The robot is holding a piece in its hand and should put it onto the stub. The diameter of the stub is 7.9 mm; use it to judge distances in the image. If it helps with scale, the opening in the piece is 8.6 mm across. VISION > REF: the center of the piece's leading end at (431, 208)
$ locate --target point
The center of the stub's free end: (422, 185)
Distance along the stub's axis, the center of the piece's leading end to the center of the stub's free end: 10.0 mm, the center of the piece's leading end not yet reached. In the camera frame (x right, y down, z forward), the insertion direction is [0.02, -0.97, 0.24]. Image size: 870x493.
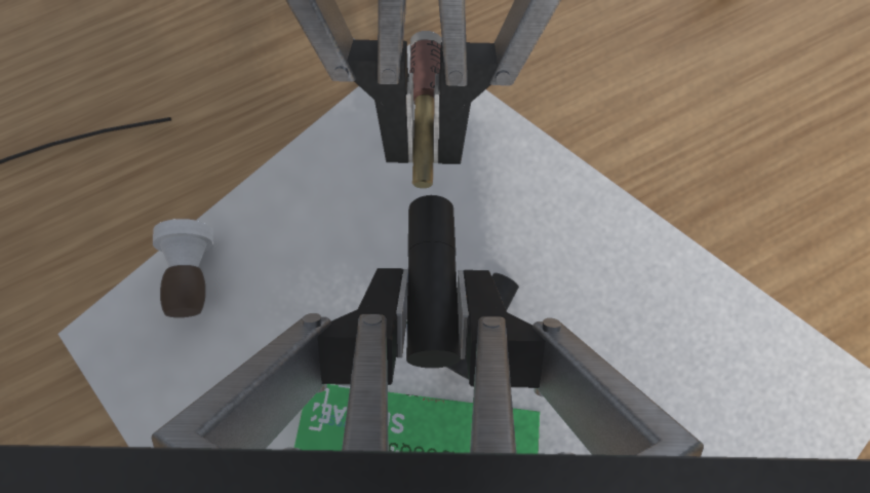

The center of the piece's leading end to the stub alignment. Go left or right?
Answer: left
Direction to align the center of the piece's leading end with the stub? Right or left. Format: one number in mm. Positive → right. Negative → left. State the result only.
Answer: -3.5
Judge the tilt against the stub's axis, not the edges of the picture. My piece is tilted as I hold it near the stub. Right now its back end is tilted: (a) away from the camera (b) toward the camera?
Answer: b
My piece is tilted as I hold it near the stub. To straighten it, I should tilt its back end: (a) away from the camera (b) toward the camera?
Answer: a
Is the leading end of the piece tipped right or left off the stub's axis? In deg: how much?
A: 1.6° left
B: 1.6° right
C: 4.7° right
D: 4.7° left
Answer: A
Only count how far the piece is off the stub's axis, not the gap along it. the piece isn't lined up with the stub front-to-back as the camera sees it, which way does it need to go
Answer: back, away from the camera
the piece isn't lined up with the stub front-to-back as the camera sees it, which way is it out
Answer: forward, toward the camera
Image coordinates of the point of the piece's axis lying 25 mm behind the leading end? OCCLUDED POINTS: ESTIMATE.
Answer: (432, 267)
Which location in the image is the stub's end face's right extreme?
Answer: (431, 185)
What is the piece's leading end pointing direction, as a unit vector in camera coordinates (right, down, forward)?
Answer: [-0.02, -0.84, 0.54]
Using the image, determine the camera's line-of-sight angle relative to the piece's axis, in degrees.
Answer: 52.2
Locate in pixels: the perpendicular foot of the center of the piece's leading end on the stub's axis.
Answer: (421, 210)
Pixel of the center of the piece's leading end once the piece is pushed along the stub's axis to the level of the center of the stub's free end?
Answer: (431, 183)
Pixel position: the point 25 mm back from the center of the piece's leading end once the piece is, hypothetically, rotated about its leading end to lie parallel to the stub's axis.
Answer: (429, 276)
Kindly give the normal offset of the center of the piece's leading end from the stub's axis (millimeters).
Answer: 4.2
